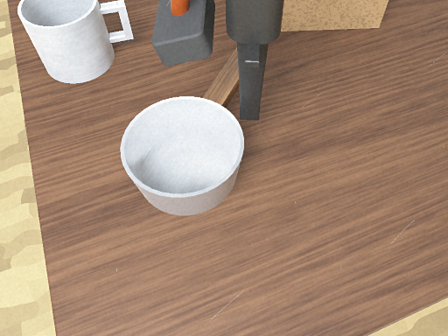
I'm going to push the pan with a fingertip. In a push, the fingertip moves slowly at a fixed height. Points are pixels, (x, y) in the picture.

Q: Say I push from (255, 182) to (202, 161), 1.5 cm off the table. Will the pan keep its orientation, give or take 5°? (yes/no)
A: yes
